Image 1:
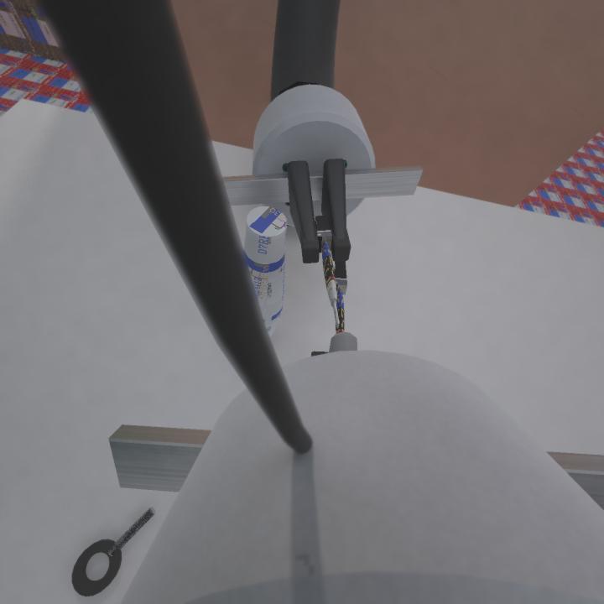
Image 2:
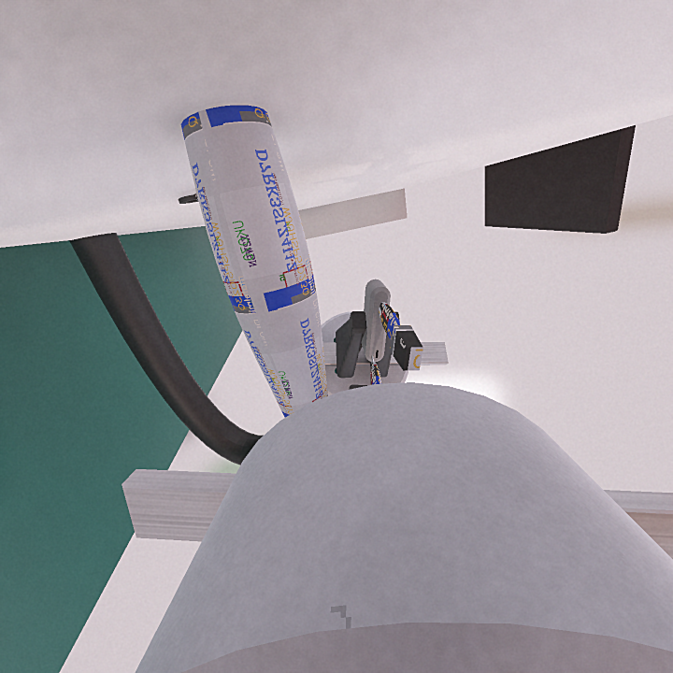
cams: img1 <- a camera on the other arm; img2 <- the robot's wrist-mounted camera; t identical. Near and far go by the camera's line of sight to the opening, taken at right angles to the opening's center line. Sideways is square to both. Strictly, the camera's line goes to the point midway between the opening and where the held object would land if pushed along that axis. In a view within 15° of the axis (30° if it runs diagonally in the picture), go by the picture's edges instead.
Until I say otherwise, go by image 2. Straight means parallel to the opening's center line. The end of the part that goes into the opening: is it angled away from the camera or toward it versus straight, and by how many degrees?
Away from the camera, 10°

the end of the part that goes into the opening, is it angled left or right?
right

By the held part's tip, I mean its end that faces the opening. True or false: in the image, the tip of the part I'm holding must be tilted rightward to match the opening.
False

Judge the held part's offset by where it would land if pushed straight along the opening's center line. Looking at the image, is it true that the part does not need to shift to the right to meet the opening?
No

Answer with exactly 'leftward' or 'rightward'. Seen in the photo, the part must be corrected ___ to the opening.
rightward
